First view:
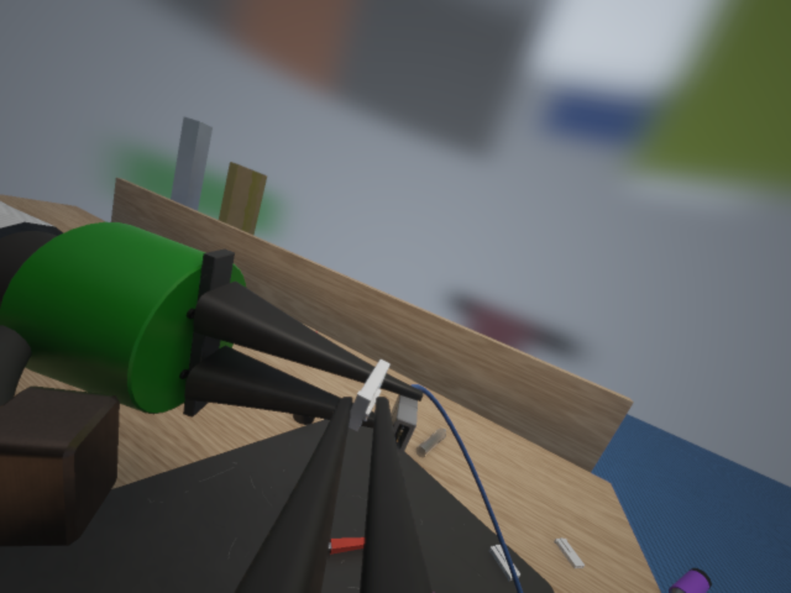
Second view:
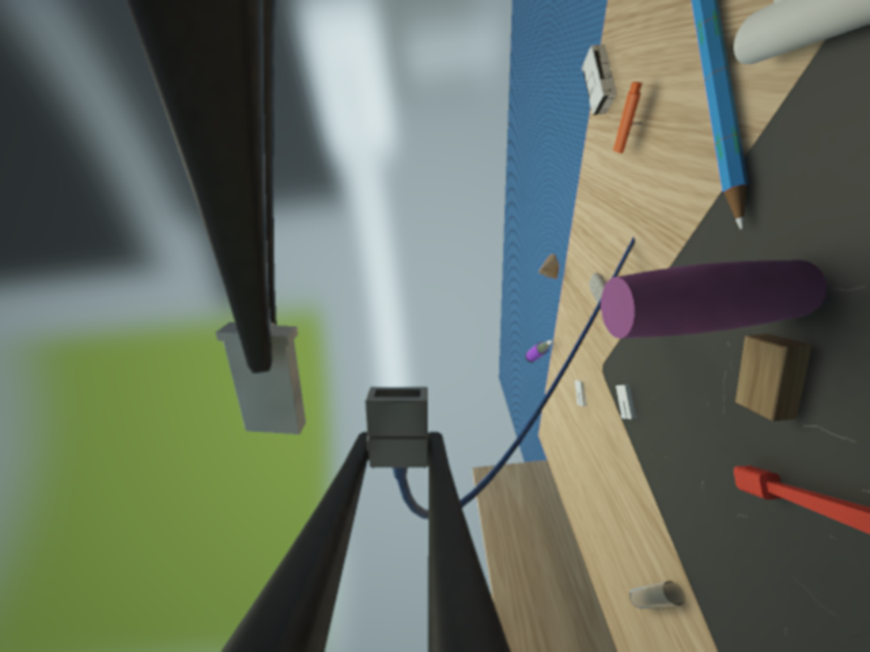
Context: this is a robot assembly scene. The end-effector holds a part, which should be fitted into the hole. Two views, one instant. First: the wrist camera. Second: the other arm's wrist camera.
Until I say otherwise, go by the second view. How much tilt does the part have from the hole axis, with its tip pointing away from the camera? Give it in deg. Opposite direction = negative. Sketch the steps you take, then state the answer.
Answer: If it were straight, the part would be seen about 59° from end-on
It's seen about 51° from end-on
Its rear end leans 59 - 51 = 8° toward the camera, so its tip points away from the camera
=> 8

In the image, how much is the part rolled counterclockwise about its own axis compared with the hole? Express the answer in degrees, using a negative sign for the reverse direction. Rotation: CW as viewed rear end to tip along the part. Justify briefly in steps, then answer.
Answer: Across its tip, its midline runs from [249, 425] to [303, 429]
Matched to the hole, that would run from [249, 426] to [303, 428]
So it's rolled about 2° clockwise
=> -2

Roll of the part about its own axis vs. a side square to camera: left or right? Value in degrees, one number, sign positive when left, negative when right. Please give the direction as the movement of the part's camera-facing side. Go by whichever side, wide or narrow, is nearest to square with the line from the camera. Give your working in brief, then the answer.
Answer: Across its tip, its midline runs from [249, 425] to [303, 429]
Square to the camera, that would run from [246, 435] to [304, 419]
So it's rolled about 30° left
=> 30

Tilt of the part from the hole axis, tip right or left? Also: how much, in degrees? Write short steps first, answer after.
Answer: Tip at [276, 427]
10 mm back along its center line: [270, 393]
If it were straight, that would be at [270, 390]
The difference has a component of 0.7 px right
At about 4.76 px/mm, that's 0.7 / 4.76 = 0.1 mm
Its rear end leans asin(0.1 / 10) = 1° that way, so its tip points left
=> left, 1°

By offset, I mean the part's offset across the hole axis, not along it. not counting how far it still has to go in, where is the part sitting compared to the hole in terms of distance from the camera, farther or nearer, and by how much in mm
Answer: nearer, 10.1 mm

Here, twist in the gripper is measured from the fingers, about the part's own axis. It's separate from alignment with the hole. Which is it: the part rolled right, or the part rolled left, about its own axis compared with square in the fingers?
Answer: left

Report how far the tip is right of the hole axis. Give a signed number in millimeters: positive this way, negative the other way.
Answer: -31.6

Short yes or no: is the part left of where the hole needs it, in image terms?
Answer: Yes
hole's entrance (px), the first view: [399, 436]
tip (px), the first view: [380, 373]
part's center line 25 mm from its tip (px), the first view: [358, 410]
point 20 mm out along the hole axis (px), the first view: [395, 473]
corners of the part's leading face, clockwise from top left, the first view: [380, 358], [390, 363], [379, 387], [370, 382]
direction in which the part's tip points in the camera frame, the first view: [0.26, -0.32, 0.91]
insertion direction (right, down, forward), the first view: [0.12, -0.32, 0.94]
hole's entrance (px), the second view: [397, 393]
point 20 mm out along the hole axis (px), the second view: [395, 328]
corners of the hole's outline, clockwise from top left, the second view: [375, 389], [420, 389], [420, 397], [373, 397]
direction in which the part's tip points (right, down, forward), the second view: [-0.05, 0.89, 0.45]
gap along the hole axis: 0.8 mm
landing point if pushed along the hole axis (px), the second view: [277, 430]
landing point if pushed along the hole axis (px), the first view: [380, 372]

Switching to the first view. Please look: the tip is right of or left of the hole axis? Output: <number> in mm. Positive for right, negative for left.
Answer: -13.4
